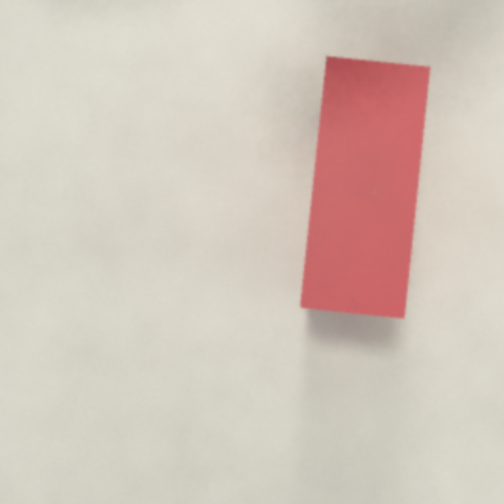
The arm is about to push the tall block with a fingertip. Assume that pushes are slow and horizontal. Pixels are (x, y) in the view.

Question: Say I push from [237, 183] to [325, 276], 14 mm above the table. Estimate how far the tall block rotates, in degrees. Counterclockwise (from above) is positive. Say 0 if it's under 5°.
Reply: 18
